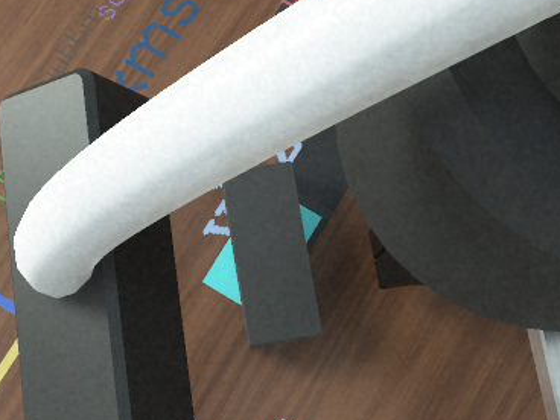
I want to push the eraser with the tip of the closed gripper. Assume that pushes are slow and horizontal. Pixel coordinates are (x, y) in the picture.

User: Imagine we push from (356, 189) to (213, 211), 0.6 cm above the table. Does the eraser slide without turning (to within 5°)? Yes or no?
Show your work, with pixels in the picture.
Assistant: In the picture, it goes mostly left.
The center of mass is at (269, 254).
The push's line passes above the center of mass.
Pushing left, above the center of mass, turns it counterclockwise.
Answer: No
